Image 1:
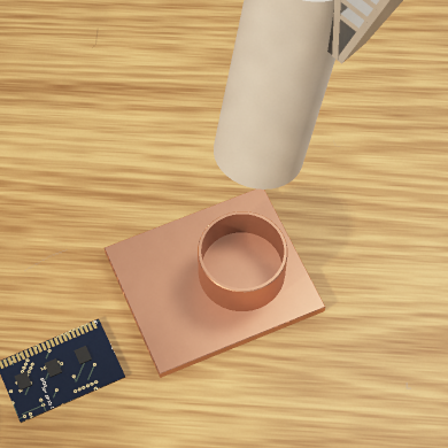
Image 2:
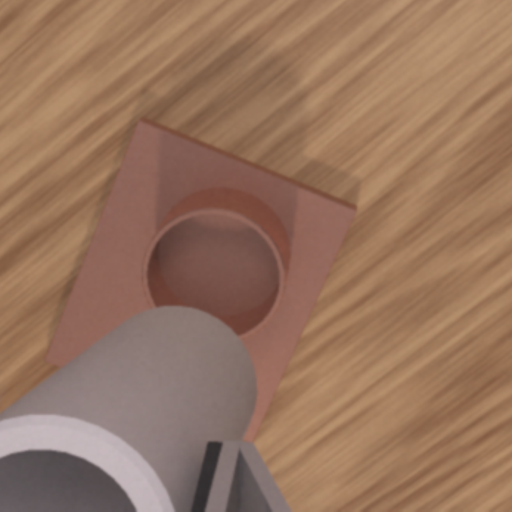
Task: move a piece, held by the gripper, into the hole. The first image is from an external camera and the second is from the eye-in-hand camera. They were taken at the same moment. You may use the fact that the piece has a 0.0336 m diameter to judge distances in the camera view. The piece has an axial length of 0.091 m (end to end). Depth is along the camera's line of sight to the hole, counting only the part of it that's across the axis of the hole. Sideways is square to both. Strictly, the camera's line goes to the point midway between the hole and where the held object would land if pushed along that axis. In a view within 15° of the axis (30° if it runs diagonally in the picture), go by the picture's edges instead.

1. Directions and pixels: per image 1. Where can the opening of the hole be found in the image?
(242, 250)
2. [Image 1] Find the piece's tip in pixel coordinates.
(258, 153)
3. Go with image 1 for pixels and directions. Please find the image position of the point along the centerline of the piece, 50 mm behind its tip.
(283, 56)
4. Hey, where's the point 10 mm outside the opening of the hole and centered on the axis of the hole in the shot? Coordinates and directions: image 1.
(243, 240)
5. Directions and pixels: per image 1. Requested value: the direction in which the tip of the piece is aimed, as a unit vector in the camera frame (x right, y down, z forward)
[-0.11, 0.56, 0.82]
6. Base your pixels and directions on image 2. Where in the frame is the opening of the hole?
(213, 277)
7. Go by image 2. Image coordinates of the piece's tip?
(173, 389)
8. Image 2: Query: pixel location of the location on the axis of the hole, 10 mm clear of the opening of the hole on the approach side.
(208, 290)
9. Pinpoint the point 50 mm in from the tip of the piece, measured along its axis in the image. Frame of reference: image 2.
(117, 459)
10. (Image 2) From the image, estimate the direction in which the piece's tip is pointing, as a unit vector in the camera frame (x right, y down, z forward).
[0.04, -0.02, 1.00]
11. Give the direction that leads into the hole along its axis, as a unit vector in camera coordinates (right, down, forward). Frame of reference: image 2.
[0.02, -0.24, 0.97]
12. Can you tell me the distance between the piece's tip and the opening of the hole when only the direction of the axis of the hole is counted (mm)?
77.9 mm
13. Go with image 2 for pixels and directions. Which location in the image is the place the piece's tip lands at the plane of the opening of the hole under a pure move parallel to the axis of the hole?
(220, 263)
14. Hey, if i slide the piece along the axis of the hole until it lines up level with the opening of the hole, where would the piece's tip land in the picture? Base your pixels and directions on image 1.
(252, 247)
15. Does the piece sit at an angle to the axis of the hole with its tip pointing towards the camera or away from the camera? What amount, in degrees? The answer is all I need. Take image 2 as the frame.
away, 11.4°
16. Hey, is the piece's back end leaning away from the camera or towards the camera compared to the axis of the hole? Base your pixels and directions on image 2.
towards
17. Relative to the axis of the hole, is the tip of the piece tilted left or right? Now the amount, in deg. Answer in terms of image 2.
right, 5.1°
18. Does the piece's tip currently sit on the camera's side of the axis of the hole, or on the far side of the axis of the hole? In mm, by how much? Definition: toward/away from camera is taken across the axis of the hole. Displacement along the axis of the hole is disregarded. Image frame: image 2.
camera's side, 4.6 mm
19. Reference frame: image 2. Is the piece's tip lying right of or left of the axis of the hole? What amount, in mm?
right, 0.5 mm
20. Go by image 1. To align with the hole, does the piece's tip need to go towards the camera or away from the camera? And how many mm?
towards, 1.8 mm
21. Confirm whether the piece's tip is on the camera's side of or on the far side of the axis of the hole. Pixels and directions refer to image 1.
far side
